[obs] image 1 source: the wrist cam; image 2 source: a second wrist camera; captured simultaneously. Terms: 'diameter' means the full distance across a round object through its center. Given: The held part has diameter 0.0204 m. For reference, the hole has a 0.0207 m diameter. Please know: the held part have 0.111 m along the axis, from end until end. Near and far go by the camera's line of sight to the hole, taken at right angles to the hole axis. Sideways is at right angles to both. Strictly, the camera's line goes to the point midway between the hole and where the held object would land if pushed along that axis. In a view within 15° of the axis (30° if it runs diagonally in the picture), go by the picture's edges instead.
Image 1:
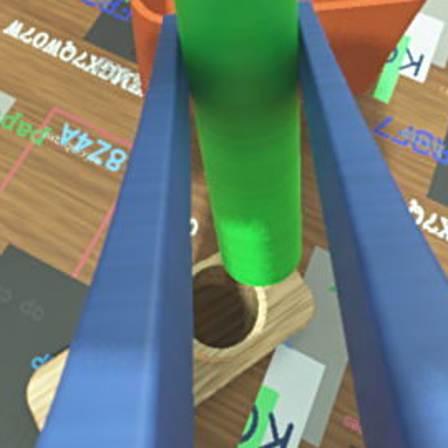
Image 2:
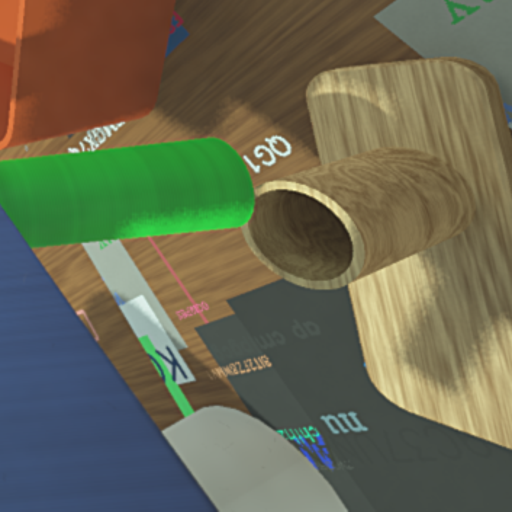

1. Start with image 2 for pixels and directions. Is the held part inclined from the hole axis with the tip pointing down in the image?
Yes

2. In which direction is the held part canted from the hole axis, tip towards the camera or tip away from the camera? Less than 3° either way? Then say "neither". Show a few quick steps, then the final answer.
If it were straight, the held part would be seen about 38° from end-on
It's seen about 58° from end-on
Its tail end leans 58 - 38 = 20° away from the camera, so its tip points towards the camera
Answer: Towards

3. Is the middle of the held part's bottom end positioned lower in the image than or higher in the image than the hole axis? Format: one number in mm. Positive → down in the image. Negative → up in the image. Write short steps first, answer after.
Tip at (220, 181), hole at (296, 234)
Gap along the axis ≈ 13.3 mm
Pushed straight in, it lands at (258, 170)
Its miss has a component of 75.3 px up in the image
Scale that way ≈ 4.96 px/mm
Offset = 75.3 / 4.96 = 15.2 mm
Answer: -15.2
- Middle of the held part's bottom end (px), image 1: (260, 248)
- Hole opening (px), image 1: (220, 305)
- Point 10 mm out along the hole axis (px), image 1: (222, 300)
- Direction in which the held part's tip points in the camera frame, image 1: [0.10, 0.74, 0.66]
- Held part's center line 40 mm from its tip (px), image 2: (46, 200)
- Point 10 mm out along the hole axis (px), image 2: (267, 244)
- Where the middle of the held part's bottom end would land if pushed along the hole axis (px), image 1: (254, 258)
